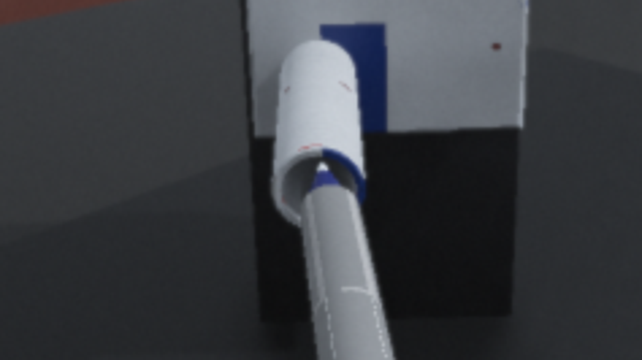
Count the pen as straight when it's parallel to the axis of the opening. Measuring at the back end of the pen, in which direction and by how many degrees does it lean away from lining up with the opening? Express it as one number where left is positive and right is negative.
-4°

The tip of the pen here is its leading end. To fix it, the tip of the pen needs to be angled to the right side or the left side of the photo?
It needs to be angled to the right side.

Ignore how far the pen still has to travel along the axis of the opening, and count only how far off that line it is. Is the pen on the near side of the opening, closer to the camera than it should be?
Yes
